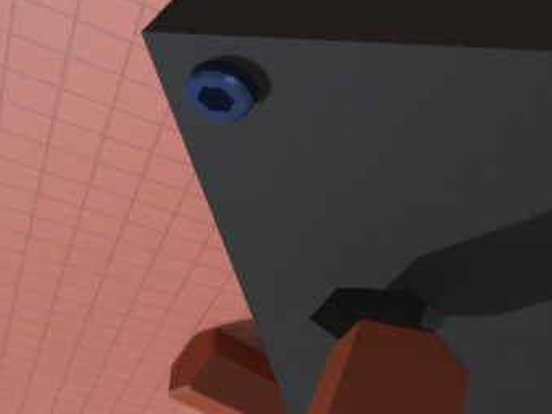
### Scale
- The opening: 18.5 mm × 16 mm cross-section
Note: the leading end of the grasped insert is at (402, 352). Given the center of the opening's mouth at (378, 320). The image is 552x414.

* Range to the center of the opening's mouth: 7.9 cm
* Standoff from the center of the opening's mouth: 6.1 mm
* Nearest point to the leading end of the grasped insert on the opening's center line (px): (369, 371)
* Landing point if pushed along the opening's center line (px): (408, 300)

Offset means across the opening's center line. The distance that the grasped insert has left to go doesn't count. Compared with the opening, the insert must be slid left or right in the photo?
Left

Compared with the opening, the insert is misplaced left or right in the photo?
Right

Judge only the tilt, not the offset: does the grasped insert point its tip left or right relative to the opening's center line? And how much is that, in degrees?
9° right

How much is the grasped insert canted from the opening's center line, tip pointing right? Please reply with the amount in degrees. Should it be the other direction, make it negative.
9

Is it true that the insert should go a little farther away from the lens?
Yes

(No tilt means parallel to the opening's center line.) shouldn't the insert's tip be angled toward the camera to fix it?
yes

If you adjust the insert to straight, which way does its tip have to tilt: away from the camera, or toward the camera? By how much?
Toward the camera, 2 degrees
